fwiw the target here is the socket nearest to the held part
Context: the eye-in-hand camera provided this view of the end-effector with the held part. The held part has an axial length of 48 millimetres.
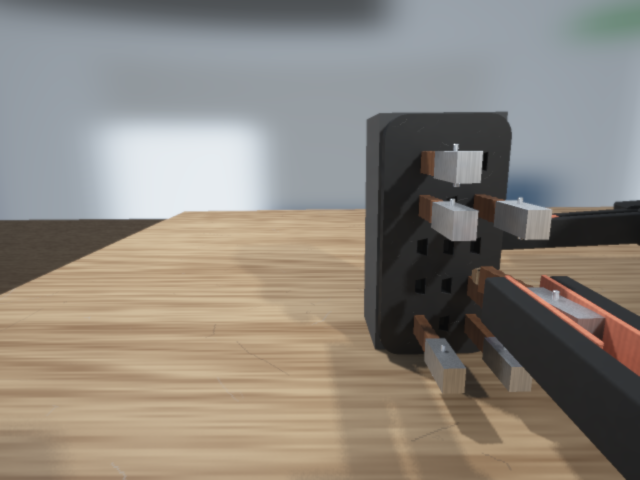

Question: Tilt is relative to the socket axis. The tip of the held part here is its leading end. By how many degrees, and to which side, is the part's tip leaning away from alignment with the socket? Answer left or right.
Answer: 6.5 degrees, left
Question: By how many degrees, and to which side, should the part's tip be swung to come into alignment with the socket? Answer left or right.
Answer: 6.5 degrees, right
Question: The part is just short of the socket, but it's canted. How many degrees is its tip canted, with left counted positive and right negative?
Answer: +6.5°
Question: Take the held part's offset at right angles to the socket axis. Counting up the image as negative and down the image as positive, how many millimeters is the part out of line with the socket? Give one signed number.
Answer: +2 mm
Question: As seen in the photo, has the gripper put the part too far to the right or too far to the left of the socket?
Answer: It has put it too far to the left.
